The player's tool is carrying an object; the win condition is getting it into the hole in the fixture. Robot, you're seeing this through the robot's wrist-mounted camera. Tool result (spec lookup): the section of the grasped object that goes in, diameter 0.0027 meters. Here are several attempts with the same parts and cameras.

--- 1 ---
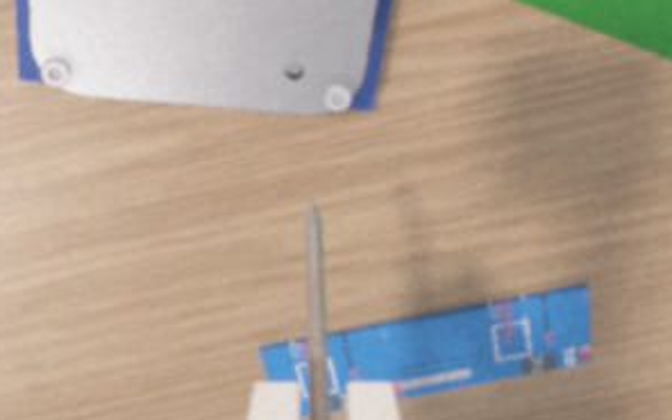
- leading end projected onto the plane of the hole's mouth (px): (294, 56)
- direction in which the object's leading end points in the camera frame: [-0.02, -0.74, 0.67]

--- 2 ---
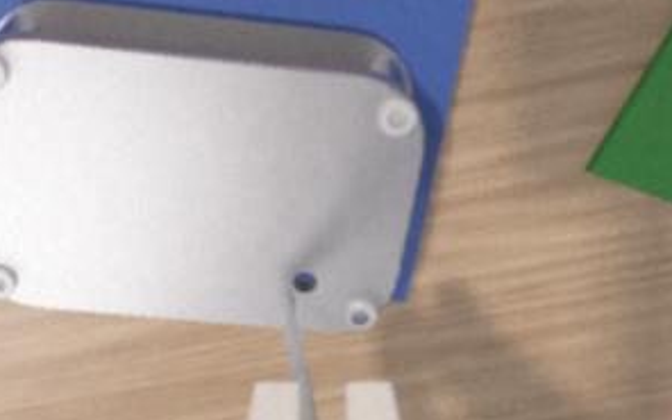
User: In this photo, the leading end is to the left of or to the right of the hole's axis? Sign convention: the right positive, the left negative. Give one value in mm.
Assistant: -3.5
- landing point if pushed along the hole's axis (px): (283, 283)
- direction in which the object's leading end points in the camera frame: [-0.12, -0.42, 0.90]
